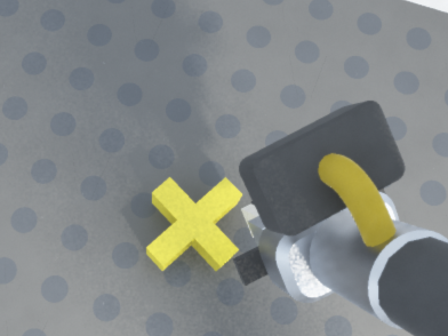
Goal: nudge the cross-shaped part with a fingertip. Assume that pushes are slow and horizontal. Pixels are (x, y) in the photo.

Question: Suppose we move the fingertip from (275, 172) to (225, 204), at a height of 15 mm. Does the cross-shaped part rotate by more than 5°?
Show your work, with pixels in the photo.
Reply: In the photo, it goes mostly left.
The center of mass is at (193, 225).
The push's line passes through the center of mass.
Pushing left, through the center of mass, slides it with almost no turn.
Answer: No
